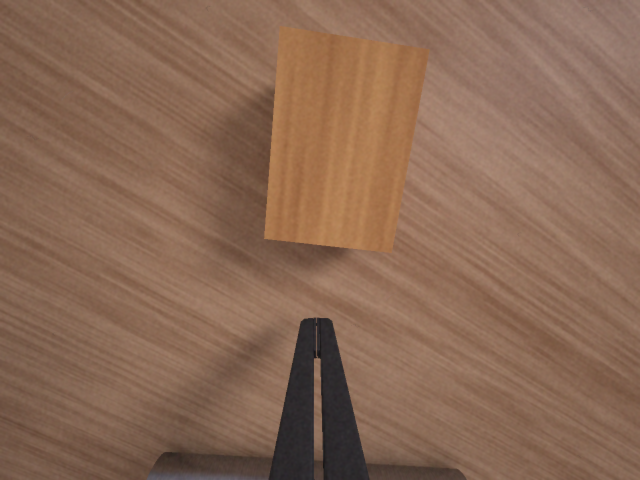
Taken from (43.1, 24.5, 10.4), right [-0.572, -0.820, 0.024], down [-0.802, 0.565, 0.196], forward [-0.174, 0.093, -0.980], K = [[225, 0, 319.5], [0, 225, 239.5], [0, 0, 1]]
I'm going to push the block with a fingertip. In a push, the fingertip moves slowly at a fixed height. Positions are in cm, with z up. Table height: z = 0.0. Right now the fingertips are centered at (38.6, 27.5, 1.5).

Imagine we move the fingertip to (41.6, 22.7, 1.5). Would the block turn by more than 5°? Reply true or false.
true

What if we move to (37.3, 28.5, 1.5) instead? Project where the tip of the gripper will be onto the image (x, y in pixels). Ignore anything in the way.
(315, 354)

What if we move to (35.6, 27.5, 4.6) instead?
(371, 445)
